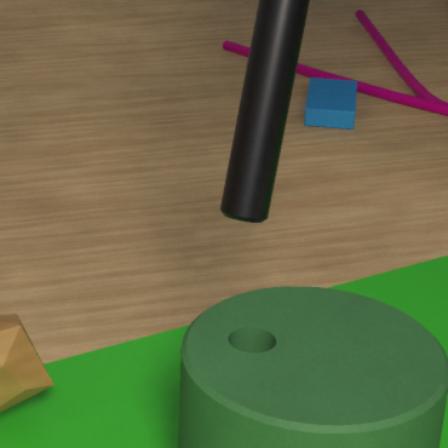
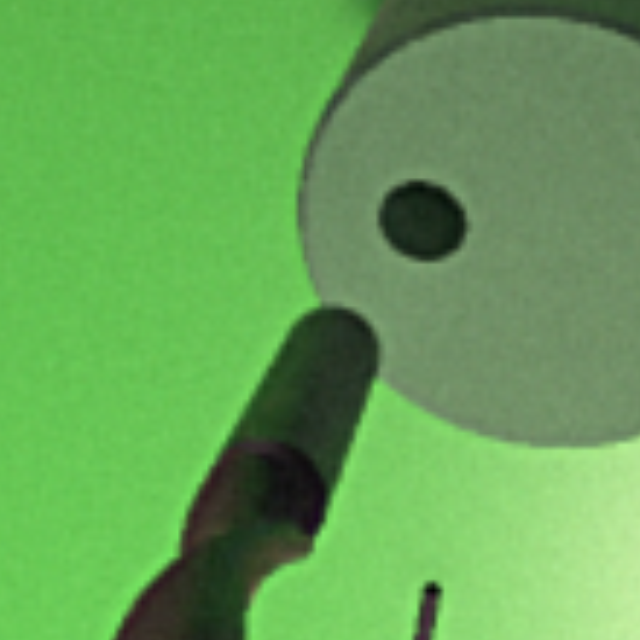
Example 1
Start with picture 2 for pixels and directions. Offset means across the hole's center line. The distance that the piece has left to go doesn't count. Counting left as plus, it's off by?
3.6 mm

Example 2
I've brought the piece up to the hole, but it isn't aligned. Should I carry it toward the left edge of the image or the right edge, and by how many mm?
The right edge, 3.6 mm

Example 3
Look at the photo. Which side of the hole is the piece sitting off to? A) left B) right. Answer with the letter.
A

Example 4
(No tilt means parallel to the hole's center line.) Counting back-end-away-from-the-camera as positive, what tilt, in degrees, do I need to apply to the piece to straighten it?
19 degrees

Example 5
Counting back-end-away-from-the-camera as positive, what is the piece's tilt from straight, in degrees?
-19 degrees

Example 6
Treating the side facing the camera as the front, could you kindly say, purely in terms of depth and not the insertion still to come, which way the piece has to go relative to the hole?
Toward the front
